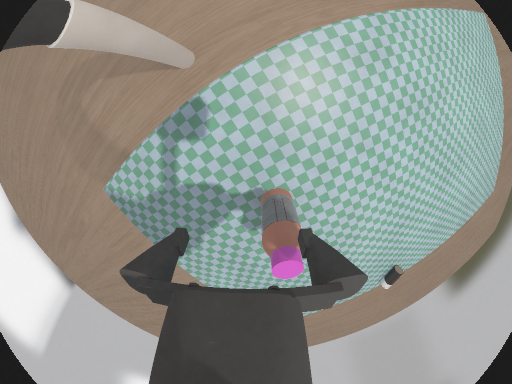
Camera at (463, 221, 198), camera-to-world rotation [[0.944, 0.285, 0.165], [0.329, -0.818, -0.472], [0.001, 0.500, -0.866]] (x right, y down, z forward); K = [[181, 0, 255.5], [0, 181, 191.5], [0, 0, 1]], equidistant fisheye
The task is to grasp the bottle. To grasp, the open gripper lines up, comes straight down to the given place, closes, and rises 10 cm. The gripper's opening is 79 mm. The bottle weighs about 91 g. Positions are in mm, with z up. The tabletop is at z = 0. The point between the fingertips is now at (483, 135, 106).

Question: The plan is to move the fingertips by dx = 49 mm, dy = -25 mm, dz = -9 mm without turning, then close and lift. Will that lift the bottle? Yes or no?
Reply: Yes
